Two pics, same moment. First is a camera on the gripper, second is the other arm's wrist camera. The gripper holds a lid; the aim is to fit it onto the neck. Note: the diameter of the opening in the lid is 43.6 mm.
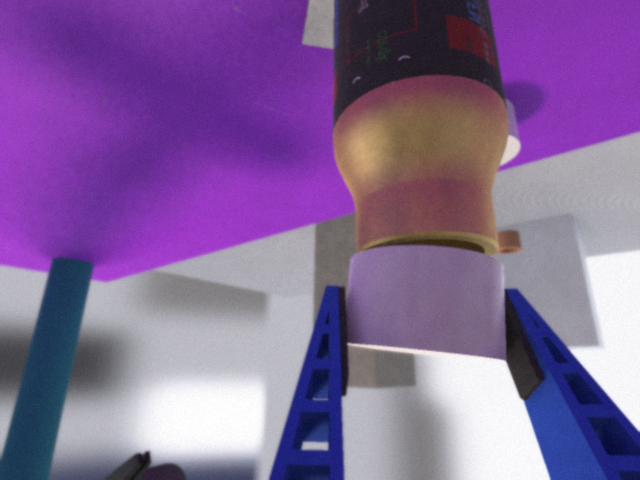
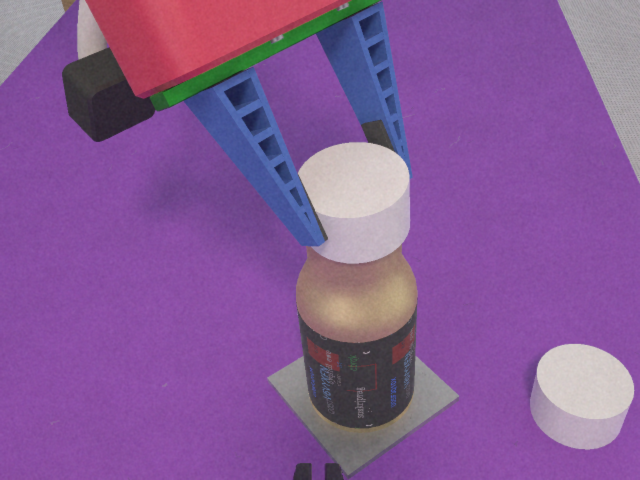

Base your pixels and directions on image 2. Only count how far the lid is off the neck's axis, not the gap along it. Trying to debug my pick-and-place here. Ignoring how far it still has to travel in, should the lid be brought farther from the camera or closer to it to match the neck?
Farther
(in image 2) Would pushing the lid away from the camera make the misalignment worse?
No
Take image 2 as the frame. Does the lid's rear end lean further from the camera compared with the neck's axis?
no
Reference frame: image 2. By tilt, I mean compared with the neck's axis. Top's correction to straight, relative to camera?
5° away from the camera.
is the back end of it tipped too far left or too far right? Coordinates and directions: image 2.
left
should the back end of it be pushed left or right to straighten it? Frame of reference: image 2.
right
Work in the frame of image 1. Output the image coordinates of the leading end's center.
[423, 265]
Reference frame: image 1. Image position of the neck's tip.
[424, 256]
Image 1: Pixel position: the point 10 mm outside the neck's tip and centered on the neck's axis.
[426, 287]
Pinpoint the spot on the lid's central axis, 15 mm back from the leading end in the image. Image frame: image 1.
[421, 312]
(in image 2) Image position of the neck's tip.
[352, 225]
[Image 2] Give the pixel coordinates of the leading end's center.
[356, 223]
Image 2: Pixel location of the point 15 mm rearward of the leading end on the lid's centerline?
[354, 199]
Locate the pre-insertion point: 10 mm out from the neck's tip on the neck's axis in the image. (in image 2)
[352, 208]
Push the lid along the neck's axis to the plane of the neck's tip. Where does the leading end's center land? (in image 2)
[356, 228]
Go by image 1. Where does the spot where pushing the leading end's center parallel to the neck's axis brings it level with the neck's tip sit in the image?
[422, 258]
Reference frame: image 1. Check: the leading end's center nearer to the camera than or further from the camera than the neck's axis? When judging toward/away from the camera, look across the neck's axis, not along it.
further
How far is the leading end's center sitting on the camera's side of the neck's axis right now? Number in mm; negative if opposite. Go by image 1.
-2
